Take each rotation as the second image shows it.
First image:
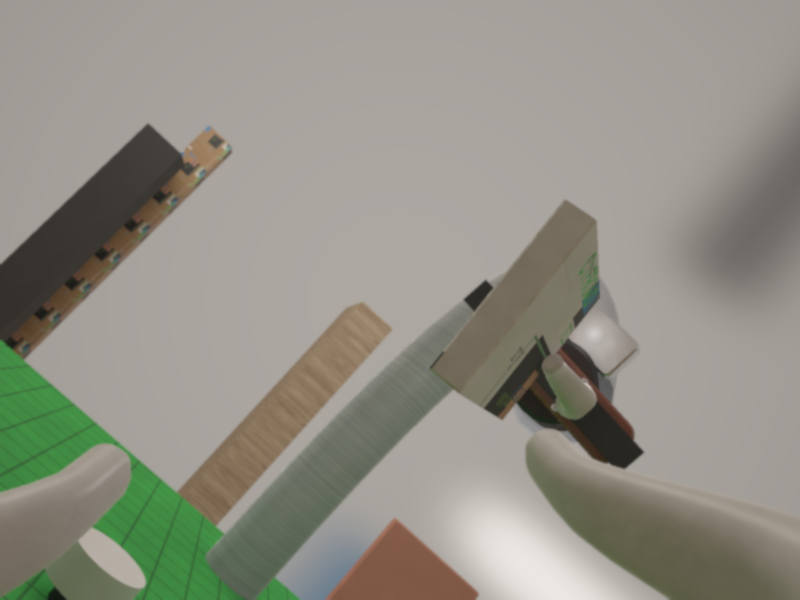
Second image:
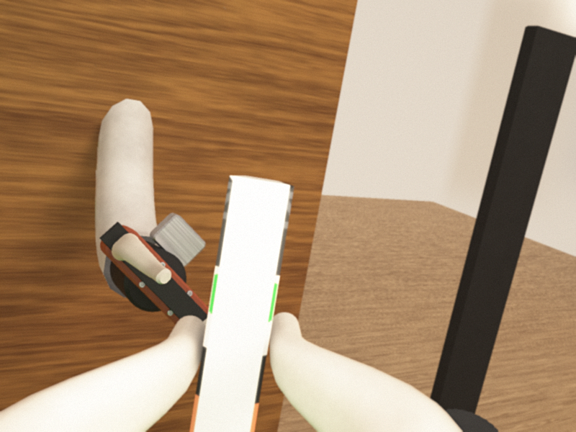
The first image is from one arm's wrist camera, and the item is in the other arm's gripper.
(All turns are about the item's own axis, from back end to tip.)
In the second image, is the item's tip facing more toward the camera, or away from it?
Away
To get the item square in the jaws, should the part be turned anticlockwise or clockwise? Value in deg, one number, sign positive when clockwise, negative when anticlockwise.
-11
